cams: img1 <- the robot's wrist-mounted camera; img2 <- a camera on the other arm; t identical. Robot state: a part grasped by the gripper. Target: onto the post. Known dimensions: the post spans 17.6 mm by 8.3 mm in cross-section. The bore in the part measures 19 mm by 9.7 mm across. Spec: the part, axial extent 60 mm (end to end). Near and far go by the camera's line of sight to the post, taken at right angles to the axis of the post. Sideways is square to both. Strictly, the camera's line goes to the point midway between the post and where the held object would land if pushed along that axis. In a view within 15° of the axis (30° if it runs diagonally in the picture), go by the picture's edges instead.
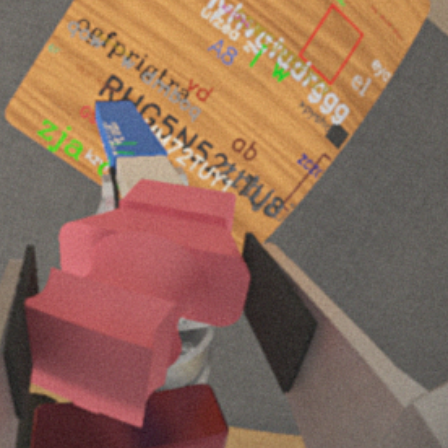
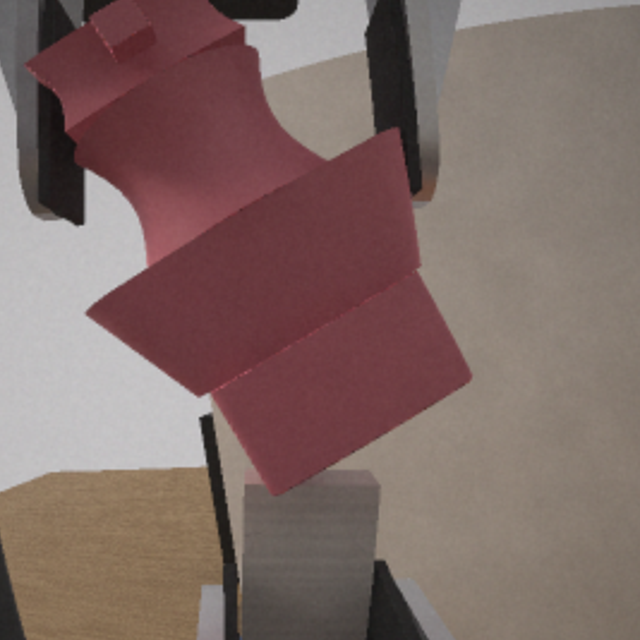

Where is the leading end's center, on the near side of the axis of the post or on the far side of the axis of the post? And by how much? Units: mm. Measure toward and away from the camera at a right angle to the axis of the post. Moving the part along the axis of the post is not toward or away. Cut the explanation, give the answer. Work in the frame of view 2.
0 mm

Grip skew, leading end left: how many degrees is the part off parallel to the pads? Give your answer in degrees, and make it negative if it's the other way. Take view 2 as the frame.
-30

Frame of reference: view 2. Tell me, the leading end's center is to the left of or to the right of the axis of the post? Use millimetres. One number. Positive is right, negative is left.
+7

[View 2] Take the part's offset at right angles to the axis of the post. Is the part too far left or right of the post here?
right

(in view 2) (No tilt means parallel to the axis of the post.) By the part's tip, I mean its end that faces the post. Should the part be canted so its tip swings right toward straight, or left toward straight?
Left

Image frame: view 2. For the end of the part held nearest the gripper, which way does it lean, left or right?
left

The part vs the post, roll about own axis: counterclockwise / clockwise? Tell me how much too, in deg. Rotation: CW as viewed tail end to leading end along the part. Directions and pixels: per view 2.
Counterclockwise, 1°

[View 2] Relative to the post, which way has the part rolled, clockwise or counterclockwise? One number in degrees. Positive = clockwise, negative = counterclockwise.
-1
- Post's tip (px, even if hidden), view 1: (157, 201)
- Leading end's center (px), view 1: (184, 215)
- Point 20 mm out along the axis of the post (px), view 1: (173, 237)
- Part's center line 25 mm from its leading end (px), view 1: (154, 263)
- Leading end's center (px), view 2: (362, 425)
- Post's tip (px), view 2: (310, 477)
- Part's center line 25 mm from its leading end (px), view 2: (264, 257)
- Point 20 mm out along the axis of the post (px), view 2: (314, 325)
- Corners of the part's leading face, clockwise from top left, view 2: (267, 462), (431, 365), (477, 378), (272, 500)
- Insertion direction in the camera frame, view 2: [0.00, 0.99, 0.14]
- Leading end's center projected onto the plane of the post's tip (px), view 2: (359, 479)
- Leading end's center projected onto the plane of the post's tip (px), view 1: (178, 203)

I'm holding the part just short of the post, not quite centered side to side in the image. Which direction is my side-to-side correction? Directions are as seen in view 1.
Leftward.
